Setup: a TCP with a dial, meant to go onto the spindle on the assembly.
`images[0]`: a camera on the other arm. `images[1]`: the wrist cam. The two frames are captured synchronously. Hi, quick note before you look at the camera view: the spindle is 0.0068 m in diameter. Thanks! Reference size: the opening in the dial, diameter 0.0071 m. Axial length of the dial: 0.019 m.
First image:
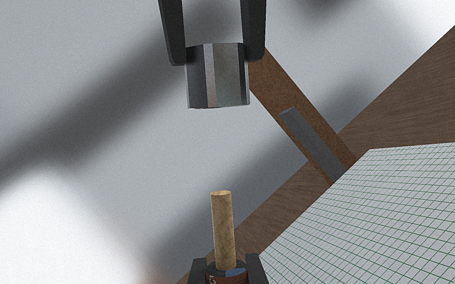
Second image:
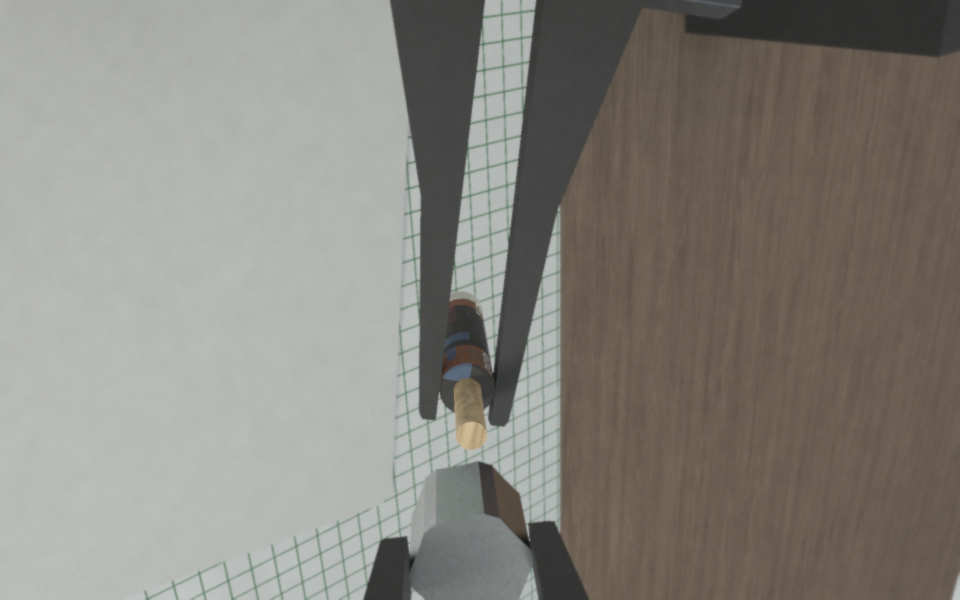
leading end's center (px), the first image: [219, 106]
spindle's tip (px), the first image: [220, 192]
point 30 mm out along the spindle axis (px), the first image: [213, 100]
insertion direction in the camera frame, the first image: [0.07, 0.99, 0.09]
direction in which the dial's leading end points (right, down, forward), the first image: [0.07, 0.99, 0.12]
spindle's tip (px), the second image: [471, 435]
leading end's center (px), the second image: [467, 509]
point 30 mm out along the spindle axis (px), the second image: [478, 509]
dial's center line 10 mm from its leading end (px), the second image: [469, 539]
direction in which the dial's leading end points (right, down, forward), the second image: [-0.05, -0.27, 0.96]
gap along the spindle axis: 28 mm
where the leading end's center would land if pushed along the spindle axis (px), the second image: [462, 441]
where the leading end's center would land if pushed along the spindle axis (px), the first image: [225, 191]

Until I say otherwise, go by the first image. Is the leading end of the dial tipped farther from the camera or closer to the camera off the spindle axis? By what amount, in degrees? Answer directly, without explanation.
1 degree farther

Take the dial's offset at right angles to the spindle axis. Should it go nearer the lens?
Yes

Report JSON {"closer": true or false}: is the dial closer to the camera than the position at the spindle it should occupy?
{"closer": false}

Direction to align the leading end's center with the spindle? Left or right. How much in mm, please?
2 mm left

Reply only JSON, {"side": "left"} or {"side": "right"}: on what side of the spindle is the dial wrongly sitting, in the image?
{"side": "right"}

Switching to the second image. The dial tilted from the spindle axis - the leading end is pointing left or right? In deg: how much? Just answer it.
0 degrees
